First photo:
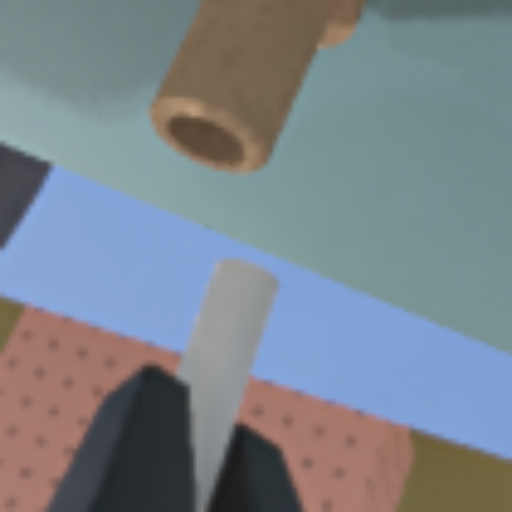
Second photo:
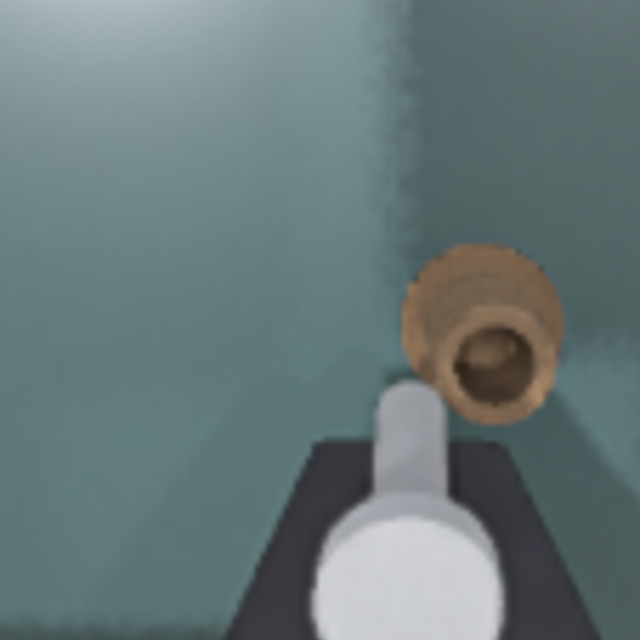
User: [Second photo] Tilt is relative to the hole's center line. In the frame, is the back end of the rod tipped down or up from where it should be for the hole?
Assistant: down
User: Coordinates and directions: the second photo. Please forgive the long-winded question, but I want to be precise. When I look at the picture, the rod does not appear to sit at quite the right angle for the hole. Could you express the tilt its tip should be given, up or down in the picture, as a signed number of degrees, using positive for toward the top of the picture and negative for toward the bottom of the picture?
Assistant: -3.9°
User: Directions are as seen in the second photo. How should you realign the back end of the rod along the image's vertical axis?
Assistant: Tilt it up
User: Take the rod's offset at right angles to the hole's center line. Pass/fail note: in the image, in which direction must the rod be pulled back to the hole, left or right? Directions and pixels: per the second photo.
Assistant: Right
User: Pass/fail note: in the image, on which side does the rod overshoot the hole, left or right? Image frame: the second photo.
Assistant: Left
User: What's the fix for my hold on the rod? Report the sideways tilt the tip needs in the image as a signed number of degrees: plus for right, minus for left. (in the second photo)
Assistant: -2.1°
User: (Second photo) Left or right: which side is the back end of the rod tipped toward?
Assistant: Left
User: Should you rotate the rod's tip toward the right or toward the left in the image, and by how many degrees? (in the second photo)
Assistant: Toward the left, 2.1°
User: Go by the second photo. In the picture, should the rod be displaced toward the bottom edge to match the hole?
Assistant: No
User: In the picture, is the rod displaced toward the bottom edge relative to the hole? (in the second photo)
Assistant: Yes
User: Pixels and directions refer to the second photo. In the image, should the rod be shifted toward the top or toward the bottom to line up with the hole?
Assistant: Toward the top
